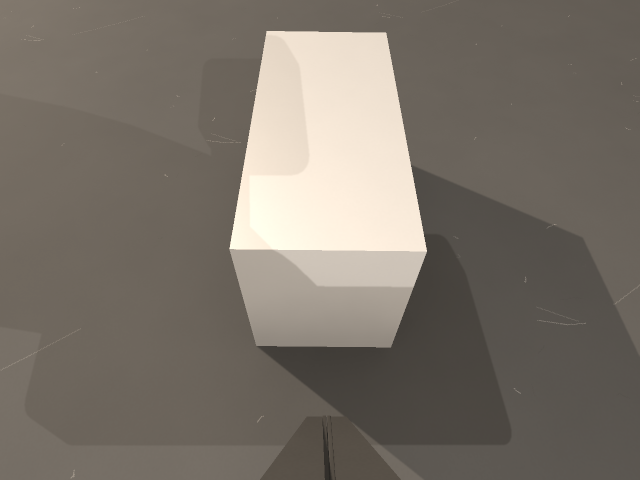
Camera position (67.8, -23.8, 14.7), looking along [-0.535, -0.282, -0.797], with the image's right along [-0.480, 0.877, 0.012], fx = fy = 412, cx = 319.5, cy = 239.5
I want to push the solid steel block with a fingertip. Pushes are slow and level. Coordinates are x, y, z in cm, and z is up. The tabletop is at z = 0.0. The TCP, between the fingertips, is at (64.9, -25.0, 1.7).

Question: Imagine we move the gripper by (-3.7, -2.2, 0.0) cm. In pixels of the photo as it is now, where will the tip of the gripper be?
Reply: (321, 295)

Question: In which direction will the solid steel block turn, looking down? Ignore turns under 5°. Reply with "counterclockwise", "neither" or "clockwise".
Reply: neither
